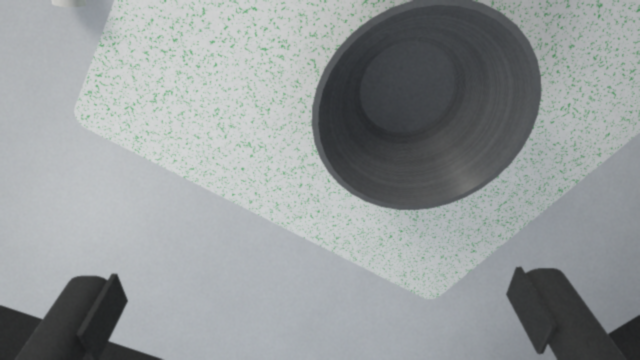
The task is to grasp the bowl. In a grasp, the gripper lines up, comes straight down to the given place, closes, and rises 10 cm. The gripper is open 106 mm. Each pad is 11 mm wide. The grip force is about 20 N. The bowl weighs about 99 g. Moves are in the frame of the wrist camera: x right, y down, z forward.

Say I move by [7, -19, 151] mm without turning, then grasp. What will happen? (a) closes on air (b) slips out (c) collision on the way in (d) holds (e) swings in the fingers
c

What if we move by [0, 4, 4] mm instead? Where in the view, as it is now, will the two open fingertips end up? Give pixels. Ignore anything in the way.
[130, 296] and [503, 290]

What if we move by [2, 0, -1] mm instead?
[131, 287] and [520, 280]
